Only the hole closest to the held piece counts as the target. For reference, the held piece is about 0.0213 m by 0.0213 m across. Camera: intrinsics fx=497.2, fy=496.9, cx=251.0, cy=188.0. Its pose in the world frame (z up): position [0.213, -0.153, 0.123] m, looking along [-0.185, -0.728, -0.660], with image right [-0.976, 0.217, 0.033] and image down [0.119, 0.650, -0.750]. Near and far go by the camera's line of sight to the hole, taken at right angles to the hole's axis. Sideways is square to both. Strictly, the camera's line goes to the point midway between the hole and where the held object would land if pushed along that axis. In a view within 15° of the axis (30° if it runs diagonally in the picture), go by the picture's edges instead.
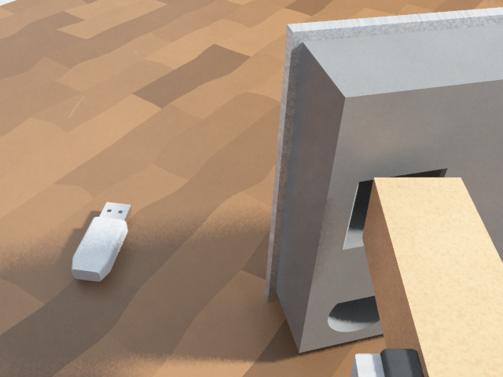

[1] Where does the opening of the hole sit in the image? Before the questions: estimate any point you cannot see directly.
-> (392, 210)
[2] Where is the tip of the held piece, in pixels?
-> (407, 206)
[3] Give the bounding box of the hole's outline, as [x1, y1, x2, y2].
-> [345, 171, 443, 247]
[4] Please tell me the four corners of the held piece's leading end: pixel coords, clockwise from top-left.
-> (376, 178), (454, 178), (436, 232), (366, 232)
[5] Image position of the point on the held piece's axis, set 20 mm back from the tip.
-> (427, 264)
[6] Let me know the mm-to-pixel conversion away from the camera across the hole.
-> 2.2
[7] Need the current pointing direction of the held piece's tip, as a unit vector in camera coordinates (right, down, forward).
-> [0.01, -0.65, 0.76]
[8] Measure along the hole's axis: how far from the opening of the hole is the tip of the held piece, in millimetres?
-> 5.8 mm
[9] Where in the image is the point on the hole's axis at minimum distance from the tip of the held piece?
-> (402, 225)
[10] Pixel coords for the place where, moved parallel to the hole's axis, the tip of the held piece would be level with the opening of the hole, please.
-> (397, 192)
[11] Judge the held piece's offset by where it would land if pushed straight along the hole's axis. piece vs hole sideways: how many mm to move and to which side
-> 3.9 mm, left
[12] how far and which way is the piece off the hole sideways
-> 3.9 mm right
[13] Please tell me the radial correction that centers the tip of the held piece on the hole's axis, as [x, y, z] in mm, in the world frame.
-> [-0.3, 0.0, -7.0]
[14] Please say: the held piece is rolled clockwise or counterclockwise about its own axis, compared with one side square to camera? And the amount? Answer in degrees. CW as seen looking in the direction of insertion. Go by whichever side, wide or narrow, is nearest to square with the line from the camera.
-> 24° clockwise
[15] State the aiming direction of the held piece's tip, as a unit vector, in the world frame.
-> [-0.23, -0.97, -0.02]
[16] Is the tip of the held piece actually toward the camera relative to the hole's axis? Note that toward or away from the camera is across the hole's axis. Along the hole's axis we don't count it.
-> yes
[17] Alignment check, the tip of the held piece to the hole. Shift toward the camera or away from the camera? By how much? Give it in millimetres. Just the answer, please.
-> 5.9 mm away
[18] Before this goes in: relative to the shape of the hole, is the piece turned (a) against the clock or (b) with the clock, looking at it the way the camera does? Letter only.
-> a
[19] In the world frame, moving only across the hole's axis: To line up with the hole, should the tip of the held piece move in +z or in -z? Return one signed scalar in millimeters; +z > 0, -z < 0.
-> -7.0
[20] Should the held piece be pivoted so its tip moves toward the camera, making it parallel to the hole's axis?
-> yes
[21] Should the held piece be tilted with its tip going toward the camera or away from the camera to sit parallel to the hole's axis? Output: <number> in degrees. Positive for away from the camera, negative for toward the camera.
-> -10
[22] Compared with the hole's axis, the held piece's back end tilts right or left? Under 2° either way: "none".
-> left
